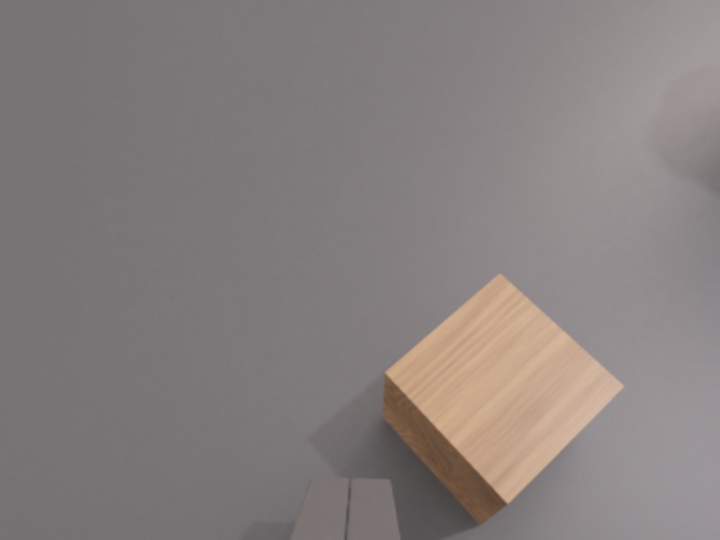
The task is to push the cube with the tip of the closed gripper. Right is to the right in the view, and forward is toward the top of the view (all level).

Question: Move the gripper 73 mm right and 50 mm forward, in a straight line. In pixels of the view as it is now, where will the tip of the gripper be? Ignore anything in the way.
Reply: [648, 310]

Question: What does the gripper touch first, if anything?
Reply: The cube

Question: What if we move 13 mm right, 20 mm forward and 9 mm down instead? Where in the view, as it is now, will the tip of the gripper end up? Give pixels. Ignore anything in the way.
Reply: [407, 445]

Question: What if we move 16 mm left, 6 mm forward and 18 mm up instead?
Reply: [264, 483]
